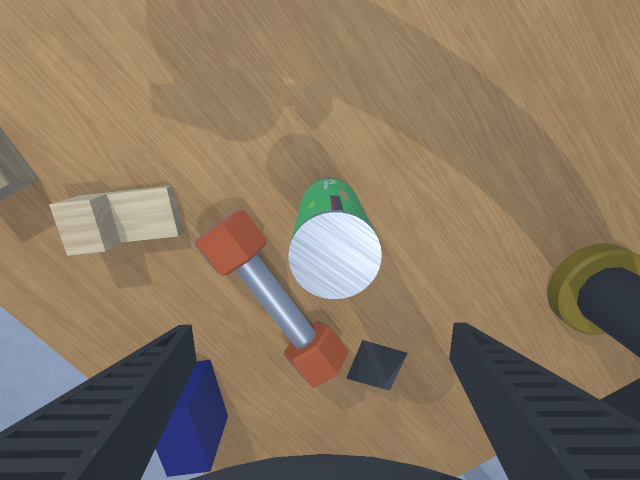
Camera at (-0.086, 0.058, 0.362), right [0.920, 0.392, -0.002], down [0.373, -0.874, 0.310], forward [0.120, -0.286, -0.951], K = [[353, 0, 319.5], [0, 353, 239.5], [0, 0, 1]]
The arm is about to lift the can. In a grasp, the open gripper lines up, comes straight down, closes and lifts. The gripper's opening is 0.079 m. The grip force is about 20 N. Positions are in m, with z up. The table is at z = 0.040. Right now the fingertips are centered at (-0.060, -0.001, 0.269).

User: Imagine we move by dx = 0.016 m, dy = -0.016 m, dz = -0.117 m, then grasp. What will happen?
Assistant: It's held firmly, and lifts cleanly.

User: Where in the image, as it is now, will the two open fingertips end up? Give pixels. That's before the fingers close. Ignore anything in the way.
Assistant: (272, 263) and (395, 262)

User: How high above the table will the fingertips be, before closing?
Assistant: 0.111 m

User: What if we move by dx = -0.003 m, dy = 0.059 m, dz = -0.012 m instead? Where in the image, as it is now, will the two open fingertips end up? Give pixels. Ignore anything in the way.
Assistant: (255, 155) and (526, 152)

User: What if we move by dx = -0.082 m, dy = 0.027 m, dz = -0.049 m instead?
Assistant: (53, 142) and (256, 139)

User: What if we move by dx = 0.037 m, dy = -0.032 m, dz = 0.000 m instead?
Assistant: (269, 452) and (497, 450)

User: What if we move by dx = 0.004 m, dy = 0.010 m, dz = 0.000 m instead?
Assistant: (217, 321) and (480, 319)
